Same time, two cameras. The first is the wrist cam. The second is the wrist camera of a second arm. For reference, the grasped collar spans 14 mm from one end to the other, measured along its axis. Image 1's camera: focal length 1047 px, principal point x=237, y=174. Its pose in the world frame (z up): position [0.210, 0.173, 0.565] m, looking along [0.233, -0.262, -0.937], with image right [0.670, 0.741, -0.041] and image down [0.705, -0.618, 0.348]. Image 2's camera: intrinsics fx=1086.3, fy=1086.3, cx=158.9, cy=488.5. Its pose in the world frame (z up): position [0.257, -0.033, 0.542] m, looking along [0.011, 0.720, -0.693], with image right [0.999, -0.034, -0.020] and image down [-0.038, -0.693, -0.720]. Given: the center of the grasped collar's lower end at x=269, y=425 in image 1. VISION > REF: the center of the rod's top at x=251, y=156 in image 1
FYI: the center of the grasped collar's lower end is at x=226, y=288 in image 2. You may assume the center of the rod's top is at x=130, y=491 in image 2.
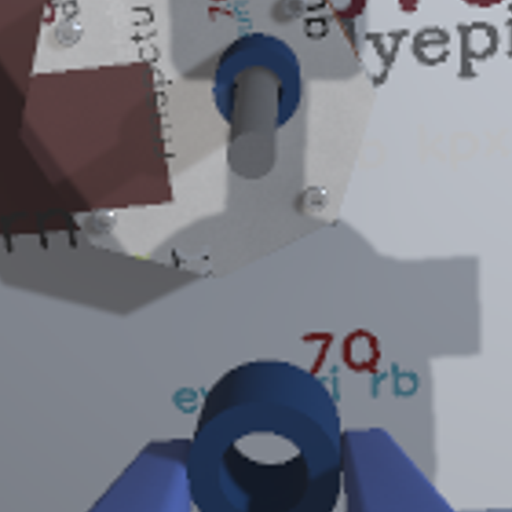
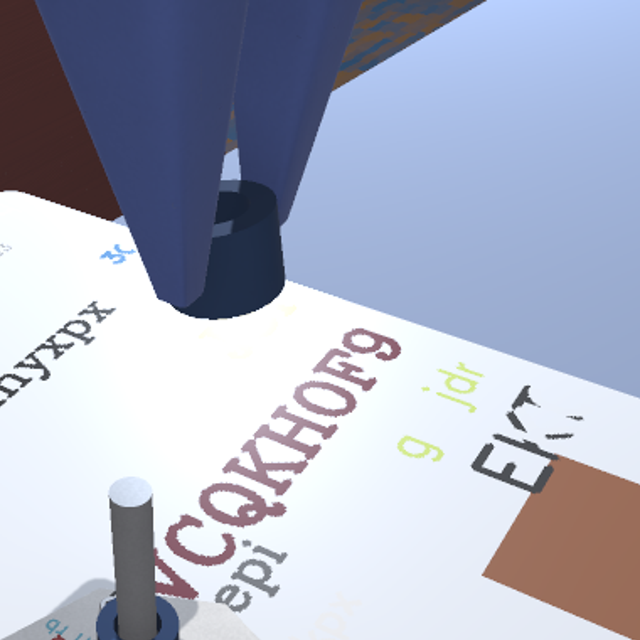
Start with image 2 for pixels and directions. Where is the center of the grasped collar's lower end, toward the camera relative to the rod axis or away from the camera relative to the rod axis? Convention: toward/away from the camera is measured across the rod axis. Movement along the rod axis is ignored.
Toward
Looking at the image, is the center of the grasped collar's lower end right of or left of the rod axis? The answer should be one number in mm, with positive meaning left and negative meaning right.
-18.0
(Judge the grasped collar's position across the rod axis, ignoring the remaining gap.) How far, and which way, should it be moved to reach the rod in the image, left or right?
18.0 mm left
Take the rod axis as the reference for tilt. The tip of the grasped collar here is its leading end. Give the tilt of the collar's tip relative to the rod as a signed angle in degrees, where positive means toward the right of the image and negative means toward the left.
+9°
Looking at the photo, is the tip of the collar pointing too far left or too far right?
It's pointing too far right.
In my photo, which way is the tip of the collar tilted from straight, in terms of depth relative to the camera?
Toward the camera
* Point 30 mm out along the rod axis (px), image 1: x=245, y=220
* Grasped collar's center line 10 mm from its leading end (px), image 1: x=265, y=459
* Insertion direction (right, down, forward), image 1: [0.04, -0.35, 0.94]
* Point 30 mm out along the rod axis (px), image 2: x=124, y=376
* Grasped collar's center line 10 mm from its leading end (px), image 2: x=218, y=233
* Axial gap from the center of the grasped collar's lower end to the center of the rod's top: 55.3 mm
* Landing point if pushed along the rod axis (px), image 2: x=220, y=524
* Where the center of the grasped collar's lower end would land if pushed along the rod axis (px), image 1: x=273, y=256
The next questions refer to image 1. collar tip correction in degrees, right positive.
-3
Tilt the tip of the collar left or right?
Left
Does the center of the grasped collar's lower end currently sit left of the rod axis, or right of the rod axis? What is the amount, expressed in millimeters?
Right, 5.0 mm
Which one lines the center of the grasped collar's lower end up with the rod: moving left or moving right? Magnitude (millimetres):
Left, 5.0 mm
